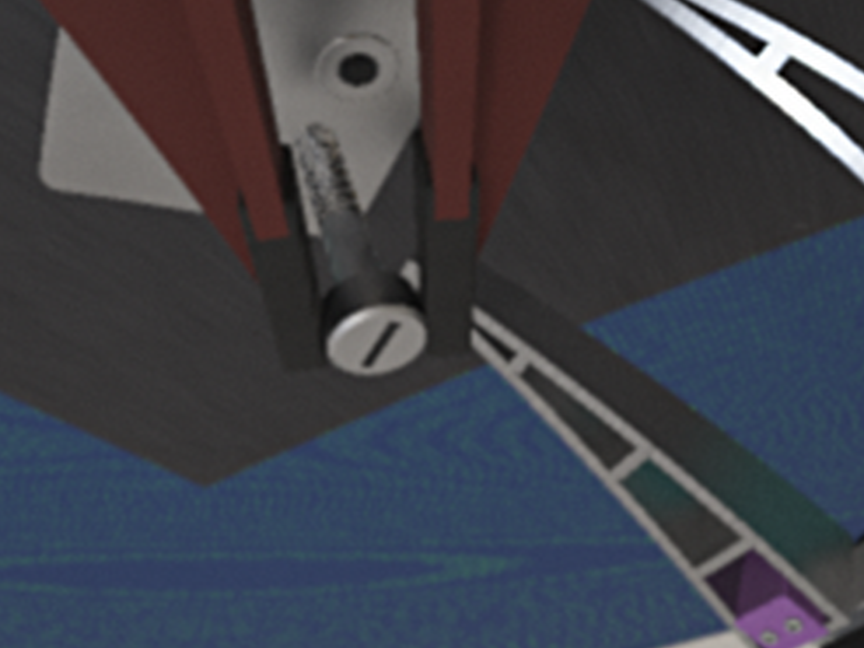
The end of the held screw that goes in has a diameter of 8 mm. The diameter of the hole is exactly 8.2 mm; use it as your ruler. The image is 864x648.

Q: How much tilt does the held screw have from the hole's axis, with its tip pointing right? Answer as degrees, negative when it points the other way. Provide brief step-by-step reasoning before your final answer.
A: Tip at [314, 139]
50 mm back along its center line: [377, 336]
If it were straight, that would be at [328, 347]
The difference has a component of 49.5 px right
At about 6.81 px/mm, that's 49.5 / 6.81 = 7.3 mm
Its tail end leans asin(7.3 / 50) = 8° that way, so its tip points left
Answer: -8
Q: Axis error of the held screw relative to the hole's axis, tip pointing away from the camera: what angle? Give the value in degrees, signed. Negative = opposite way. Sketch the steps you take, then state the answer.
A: If it were straight, the held screw would be seen about 38° from end-on
It's seen about 37° from end-on
Its tail end leans 38 - 37 = 1° toward the camera, so its tip points away from the camera
Answer: +1
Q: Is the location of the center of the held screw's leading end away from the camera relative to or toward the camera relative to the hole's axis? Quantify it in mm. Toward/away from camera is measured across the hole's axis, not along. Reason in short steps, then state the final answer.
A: Tip at [314, 139], hole at [358, 69]
Gap along the axis ≈ 12.4 mm
Pushed straight in, it lands at [311, 102]
Its miss has a component of 28.1 px away from the camera
Scale that way ≈ 4.08 px/mm
Offset = 28.1 / 4.08 = 6.9 mm
Answer: 6.9 mm away
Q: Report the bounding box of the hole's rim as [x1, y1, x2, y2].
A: [336, 52, 379, 86]
